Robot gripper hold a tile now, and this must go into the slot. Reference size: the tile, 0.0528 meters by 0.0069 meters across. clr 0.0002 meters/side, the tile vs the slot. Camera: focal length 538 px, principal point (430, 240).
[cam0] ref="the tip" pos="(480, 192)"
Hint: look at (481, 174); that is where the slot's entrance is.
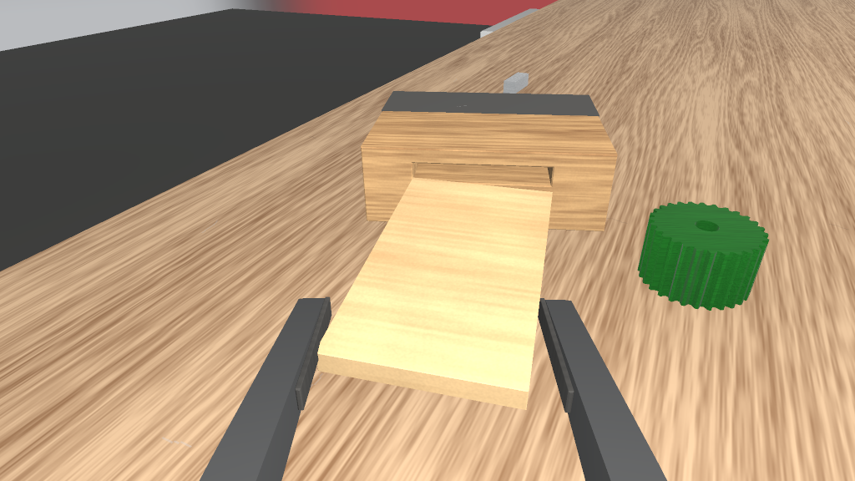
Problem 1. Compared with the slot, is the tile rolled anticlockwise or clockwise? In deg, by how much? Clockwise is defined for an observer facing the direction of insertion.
clockwise, 0.5 degrees

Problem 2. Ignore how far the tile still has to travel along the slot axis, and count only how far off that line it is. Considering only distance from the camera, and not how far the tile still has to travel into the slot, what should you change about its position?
Move it closer to the camera

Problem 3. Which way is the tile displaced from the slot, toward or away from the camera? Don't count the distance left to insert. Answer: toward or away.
away

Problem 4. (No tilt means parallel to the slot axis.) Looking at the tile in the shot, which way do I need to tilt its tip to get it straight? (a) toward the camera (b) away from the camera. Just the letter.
b

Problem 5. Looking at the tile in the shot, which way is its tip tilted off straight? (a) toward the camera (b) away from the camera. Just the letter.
a

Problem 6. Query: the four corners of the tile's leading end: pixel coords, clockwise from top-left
(413, 177), (552, 191), (550, 207), (413, 192)

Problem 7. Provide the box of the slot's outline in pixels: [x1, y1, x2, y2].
[412, 163, 553, 185]

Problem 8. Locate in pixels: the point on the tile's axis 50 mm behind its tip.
(453, 272)

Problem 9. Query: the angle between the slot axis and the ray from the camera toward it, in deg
23.7 degrees

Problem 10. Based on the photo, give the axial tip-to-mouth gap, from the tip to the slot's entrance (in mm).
5.4 mm

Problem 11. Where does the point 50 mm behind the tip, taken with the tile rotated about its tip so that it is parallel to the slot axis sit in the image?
(475, 264)

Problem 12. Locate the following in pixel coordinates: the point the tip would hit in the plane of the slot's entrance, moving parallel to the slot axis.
(481, 186)
